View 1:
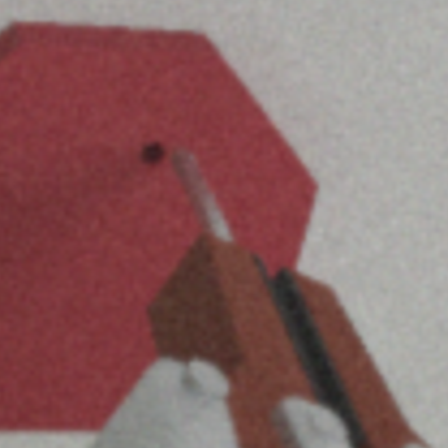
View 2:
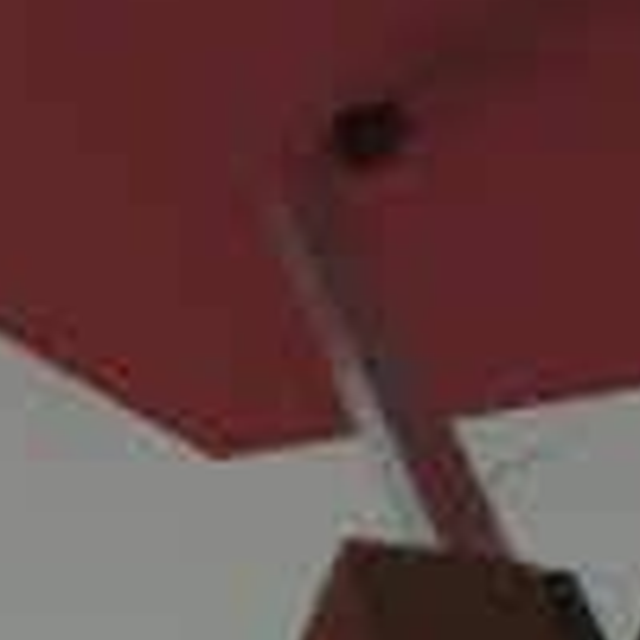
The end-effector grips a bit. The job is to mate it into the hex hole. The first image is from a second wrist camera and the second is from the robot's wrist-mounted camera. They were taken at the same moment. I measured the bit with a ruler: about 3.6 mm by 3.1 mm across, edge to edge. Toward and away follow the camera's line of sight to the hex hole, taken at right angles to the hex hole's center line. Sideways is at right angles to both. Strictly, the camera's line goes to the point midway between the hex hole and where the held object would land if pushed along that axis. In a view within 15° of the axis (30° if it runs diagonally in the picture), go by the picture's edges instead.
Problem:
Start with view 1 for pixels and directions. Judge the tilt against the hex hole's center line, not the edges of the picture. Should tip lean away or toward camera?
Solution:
toward
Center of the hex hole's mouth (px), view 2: [371, 138]
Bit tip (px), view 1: [180, 156]
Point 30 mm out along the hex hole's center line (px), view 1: [206, 264]
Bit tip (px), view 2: [303, 205]
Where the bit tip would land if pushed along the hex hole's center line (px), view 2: [291, 174]
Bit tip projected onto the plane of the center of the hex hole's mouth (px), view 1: [176, 148]
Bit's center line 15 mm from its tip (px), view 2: [391, 397]
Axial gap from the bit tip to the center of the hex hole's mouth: 3 mm
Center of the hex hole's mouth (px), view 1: [152, 154]
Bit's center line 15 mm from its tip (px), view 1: [204, 207]

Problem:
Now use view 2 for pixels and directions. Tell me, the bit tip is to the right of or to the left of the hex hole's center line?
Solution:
Left
